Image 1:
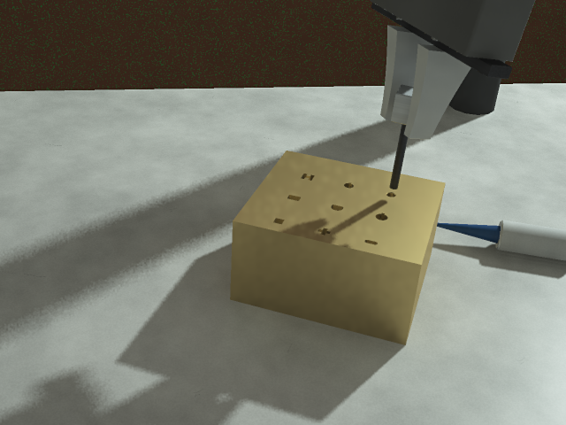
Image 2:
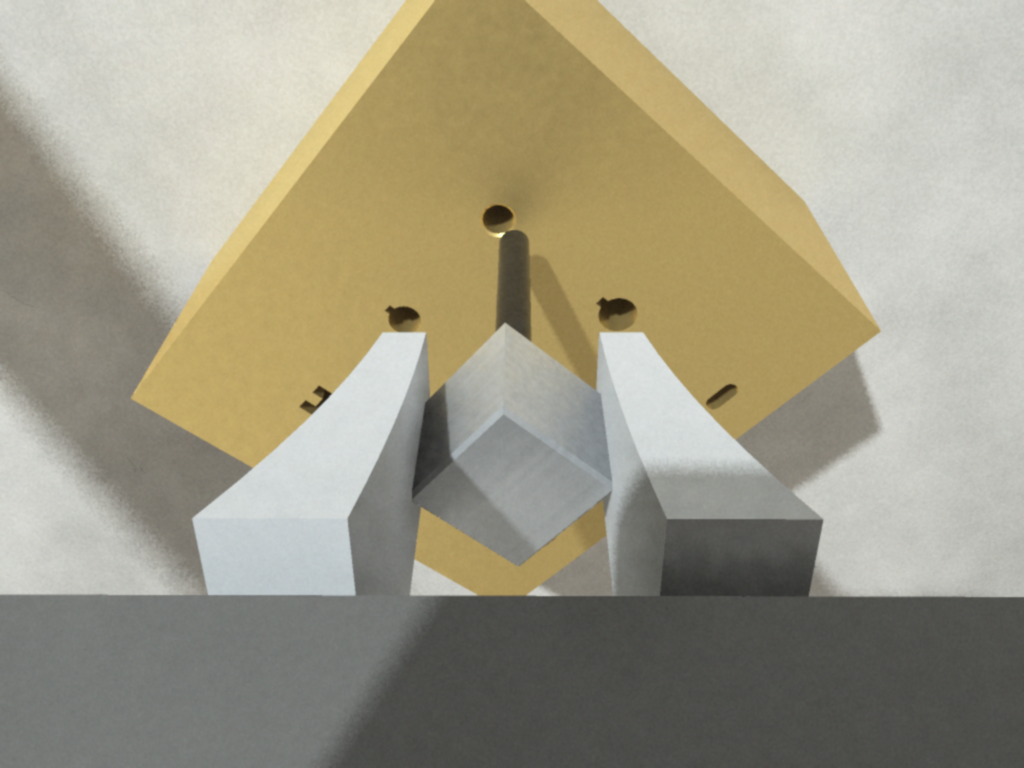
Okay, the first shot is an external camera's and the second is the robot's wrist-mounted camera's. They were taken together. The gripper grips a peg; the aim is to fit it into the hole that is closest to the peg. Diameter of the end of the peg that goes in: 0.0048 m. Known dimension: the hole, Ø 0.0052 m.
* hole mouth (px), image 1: (391, 194)
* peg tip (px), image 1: (393, 187)
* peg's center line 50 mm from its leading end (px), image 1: (409, 106)
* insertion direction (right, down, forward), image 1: [-0.06, 0.85, 0.52]
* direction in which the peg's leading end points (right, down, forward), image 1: [-0.10, 0.86, 0.51]
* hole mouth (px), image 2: (498, 220)
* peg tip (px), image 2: (514, 243)
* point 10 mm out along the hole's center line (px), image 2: (496, 249)
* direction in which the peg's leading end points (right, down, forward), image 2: [0.01, -0.57, 0.82]
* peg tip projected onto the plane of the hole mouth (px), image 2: (514, 225)
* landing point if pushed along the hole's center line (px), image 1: (392, 196)

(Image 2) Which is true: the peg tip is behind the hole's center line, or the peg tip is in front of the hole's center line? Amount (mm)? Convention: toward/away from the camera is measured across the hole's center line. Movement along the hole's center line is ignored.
behind, 0.8 mm

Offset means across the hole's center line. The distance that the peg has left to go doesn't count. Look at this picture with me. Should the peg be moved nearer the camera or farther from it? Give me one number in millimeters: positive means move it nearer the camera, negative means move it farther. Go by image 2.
+0.8 mm

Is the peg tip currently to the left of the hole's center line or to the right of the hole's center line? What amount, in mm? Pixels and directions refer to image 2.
right, 2.7 mm

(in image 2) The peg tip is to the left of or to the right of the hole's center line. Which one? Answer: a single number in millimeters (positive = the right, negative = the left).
+2.7

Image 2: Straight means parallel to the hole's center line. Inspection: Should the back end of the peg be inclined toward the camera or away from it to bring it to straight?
The back end should be inclined 2° away from the camera.

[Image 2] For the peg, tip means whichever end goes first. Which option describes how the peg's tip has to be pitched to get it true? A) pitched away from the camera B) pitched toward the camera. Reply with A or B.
B

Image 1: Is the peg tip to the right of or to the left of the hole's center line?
right

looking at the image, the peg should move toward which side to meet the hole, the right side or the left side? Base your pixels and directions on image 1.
the left side

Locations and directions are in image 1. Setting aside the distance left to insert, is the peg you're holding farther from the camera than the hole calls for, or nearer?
Nearer
